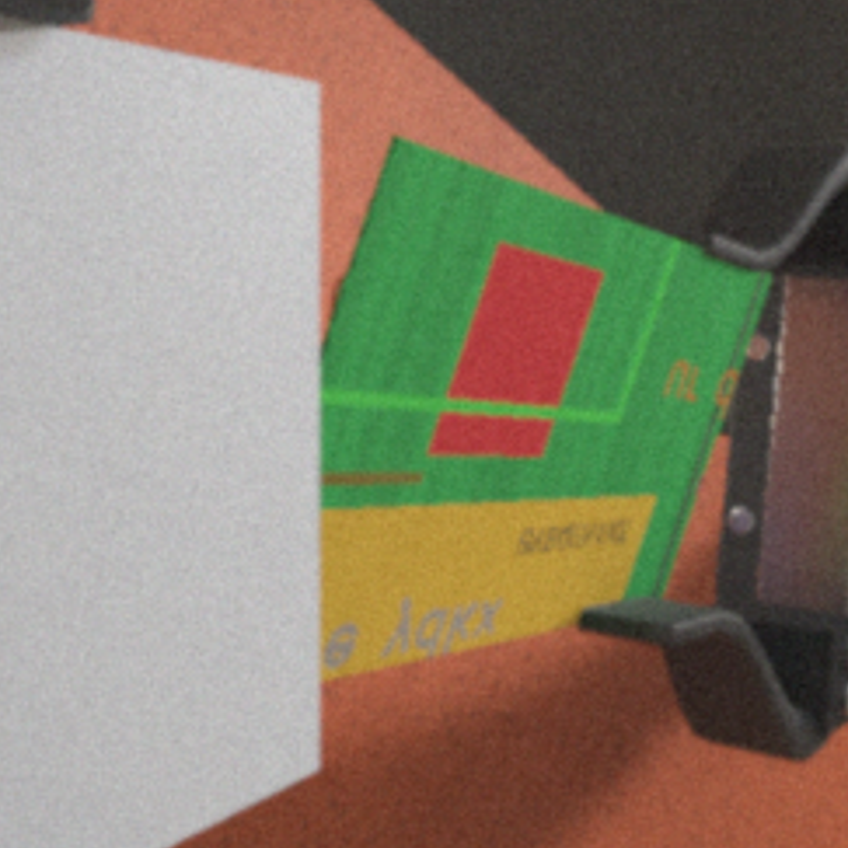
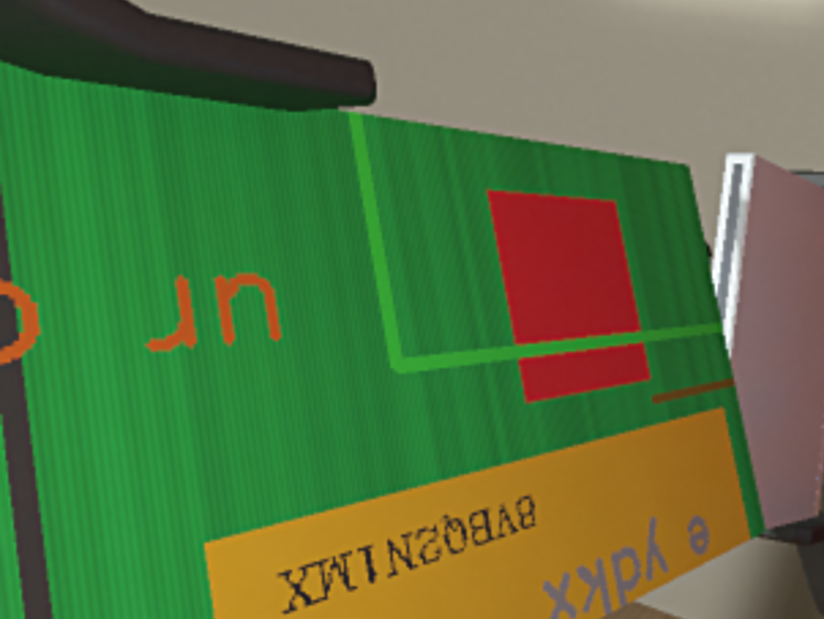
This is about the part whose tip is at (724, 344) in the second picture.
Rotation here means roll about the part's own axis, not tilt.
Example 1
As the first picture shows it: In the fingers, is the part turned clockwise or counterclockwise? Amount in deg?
15 degrees clockwise
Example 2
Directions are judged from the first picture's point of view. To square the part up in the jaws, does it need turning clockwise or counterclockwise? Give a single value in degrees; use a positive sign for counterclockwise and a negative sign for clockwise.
15
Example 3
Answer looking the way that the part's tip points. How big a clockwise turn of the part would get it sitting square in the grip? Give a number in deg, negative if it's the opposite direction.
15
